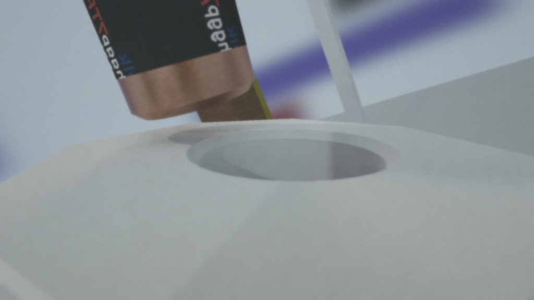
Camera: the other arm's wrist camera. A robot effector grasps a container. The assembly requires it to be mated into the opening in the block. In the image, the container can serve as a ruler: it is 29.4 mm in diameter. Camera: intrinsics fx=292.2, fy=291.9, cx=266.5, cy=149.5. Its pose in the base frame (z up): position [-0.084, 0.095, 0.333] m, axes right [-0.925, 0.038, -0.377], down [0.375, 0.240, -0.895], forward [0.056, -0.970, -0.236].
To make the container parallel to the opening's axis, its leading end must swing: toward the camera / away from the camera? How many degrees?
5° toward
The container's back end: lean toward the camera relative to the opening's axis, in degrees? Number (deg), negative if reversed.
5
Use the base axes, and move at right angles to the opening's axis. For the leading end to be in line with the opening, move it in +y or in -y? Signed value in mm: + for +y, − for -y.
15.1
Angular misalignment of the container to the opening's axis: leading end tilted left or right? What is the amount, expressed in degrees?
14° right
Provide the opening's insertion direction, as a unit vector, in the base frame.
[0.37, 0.00, -0.93]
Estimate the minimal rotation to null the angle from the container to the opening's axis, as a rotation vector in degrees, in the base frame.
[6, -14, 2]
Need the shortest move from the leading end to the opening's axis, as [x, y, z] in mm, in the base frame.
[-19.0, 15.1, -7.5]
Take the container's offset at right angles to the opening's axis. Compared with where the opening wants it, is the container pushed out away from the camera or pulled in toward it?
Pushed out
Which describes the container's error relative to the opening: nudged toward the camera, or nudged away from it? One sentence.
It's nudged away from the camera.
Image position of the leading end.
(197, 101)
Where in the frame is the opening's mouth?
(290, 146)
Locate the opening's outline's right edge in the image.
(377, 144)
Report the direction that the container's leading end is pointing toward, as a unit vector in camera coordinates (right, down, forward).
[0.24, 0.91, 0.34]
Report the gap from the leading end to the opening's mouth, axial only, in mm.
7.7
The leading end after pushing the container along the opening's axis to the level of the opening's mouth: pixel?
(199, 133)
